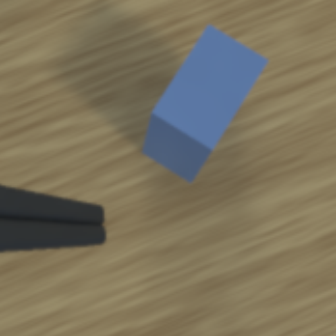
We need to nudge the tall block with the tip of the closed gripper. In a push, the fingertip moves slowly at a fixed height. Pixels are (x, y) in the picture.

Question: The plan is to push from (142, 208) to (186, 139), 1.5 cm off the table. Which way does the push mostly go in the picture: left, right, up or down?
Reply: up

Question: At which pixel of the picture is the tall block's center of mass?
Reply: (199, 111)

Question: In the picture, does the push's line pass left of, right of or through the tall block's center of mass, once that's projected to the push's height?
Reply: Through it

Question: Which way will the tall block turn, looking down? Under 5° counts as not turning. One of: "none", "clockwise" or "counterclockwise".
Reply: none
